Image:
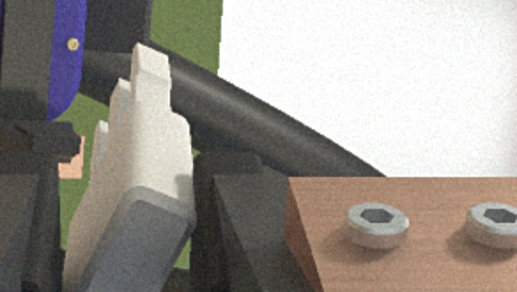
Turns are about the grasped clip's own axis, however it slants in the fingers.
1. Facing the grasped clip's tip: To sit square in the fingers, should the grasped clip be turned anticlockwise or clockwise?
Clockwise
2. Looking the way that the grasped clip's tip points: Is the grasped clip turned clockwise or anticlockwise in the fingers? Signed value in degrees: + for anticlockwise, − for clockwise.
-24
